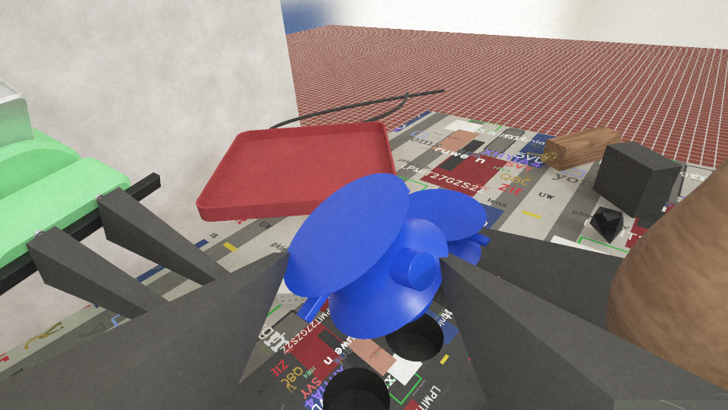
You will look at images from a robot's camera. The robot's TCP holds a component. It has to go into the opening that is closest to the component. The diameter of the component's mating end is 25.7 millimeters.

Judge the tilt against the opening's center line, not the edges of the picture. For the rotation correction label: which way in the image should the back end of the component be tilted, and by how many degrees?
Right, 33.9°

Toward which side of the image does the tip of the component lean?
Right

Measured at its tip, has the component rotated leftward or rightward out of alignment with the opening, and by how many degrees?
Rightward, 33.9°

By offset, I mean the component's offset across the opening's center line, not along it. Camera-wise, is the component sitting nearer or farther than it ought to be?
nearer

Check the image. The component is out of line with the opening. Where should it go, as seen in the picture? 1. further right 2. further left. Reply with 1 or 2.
1

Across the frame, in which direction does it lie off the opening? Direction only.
left

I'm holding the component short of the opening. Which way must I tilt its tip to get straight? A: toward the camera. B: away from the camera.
A

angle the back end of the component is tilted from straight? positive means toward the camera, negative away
+8.6°

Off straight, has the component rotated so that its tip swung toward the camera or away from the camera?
Away from the camera
